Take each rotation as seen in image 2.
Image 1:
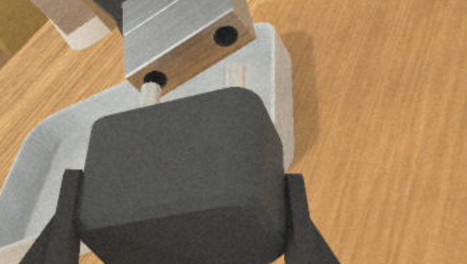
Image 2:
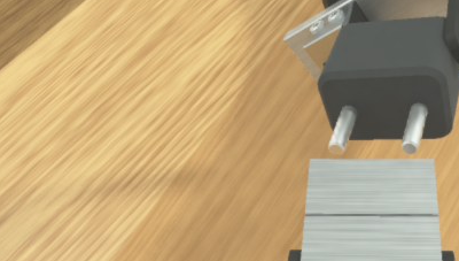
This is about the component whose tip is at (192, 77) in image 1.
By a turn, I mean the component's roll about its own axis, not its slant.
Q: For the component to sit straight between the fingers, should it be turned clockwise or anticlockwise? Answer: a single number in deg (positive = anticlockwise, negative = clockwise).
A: 23
